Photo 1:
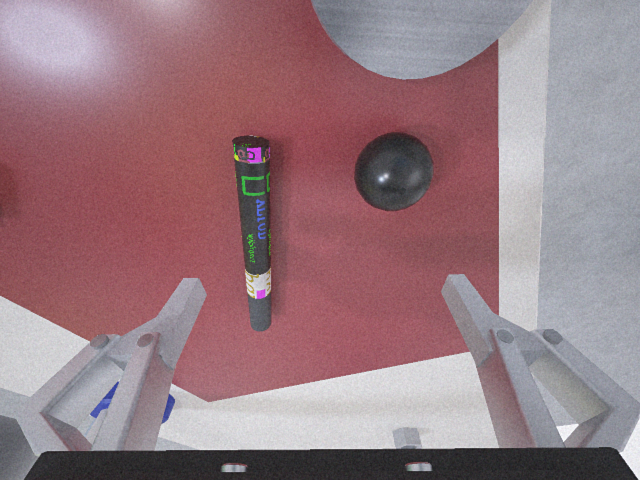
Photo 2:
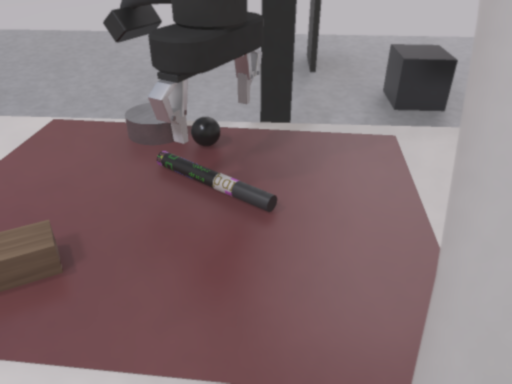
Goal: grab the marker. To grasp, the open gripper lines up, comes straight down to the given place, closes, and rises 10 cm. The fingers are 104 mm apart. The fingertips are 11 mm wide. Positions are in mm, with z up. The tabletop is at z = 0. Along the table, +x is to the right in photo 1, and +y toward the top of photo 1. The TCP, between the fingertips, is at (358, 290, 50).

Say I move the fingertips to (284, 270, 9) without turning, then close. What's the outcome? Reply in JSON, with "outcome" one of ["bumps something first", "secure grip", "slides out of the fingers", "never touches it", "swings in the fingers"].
{"outcome": "secure grip"}

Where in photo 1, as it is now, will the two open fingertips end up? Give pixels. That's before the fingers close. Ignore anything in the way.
(115, 257) and (285, 254)
